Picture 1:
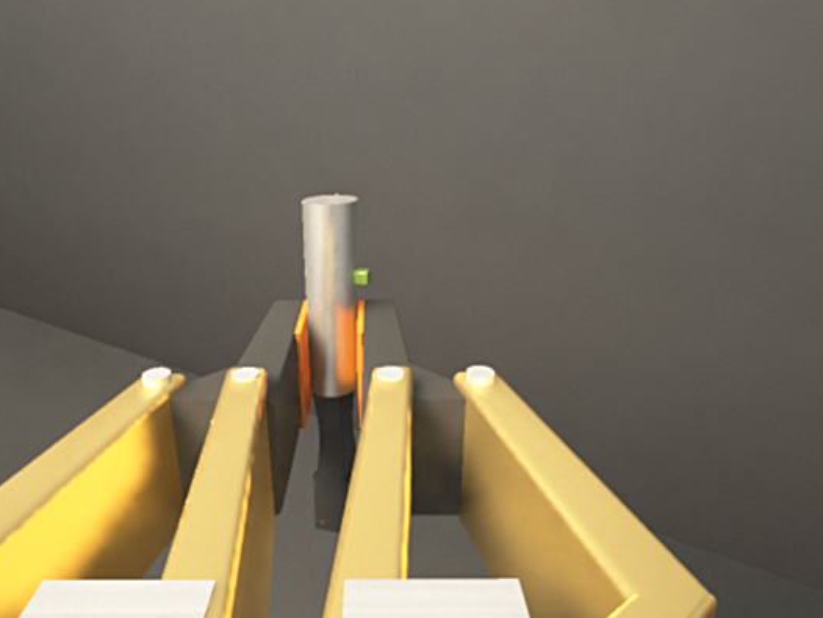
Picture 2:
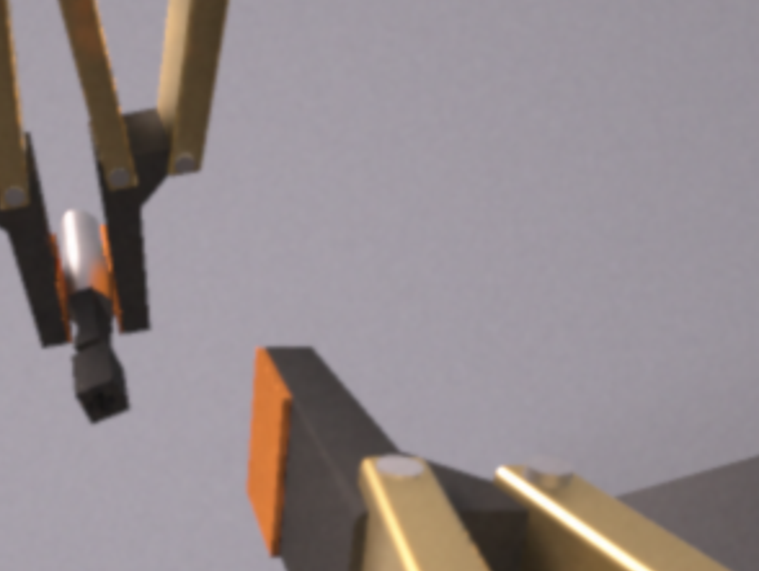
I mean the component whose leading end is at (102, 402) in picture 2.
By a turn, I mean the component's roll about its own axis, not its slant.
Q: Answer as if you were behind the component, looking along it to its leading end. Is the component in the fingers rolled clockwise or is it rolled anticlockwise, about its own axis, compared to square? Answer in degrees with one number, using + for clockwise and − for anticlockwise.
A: 16
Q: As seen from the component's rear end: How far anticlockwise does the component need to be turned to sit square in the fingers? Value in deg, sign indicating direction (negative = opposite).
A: 16
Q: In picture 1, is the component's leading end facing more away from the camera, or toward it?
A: Away
